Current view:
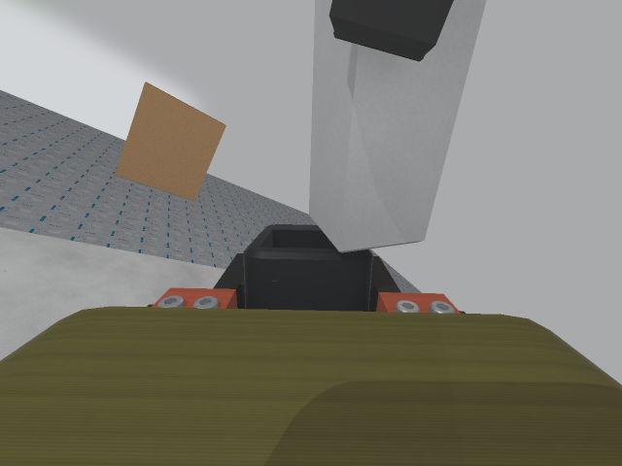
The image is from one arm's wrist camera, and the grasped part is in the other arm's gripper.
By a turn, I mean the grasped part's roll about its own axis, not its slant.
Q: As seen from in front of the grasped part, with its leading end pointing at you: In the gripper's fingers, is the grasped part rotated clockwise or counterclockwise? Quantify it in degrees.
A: 28° clockwise
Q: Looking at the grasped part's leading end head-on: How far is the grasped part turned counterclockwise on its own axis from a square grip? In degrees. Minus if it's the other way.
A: -28
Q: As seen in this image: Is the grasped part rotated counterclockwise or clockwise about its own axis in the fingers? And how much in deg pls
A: 28° counterclockwise
